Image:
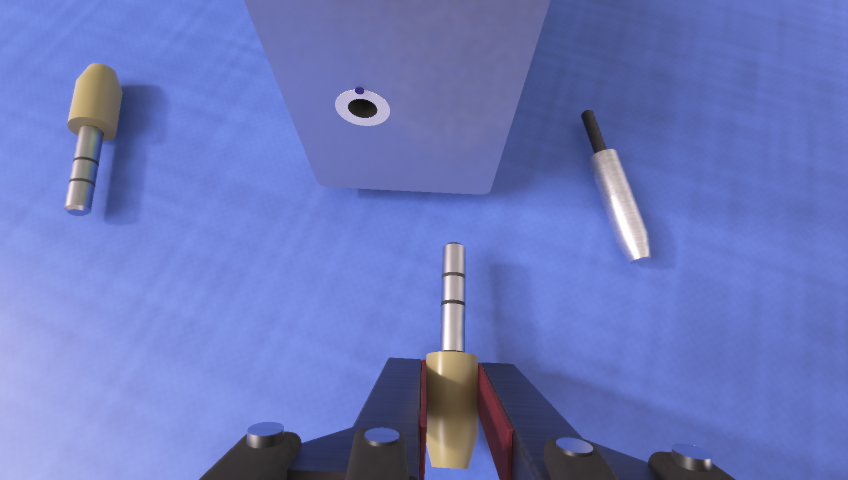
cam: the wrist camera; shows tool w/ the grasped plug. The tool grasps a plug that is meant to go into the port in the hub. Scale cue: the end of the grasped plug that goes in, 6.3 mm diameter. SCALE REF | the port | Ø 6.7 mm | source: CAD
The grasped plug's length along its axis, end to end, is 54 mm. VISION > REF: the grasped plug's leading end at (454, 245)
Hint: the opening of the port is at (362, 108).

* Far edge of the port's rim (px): (363, 118)
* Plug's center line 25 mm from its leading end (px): (452, 336)
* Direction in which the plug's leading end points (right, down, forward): [0.05, -0.90, 0.44]
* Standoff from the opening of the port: 19.3 mm
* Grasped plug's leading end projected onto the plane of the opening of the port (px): (455, 184)
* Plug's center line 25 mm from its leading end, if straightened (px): (452, 336)

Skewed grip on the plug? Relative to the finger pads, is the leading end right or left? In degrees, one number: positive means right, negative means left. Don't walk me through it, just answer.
0.0

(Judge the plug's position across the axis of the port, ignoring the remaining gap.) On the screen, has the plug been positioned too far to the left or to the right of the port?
It has been positioned too far to the right.

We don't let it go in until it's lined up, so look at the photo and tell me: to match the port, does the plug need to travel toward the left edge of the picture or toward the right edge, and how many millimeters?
Toward the left edge, 25.0 mm

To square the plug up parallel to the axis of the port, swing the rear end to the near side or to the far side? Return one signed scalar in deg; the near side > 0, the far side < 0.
-1.9

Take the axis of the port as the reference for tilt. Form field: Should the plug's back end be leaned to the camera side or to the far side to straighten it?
The back end should be leaned 1.9° to the far side.

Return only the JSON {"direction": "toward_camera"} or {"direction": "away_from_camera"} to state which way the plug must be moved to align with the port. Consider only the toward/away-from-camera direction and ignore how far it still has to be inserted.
{"direction": "toward_camera"}

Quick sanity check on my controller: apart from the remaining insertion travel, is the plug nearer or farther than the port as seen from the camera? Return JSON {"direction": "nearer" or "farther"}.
{"direction": "farther"}

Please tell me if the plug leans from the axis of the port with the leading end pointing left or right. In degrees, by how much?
0.0°
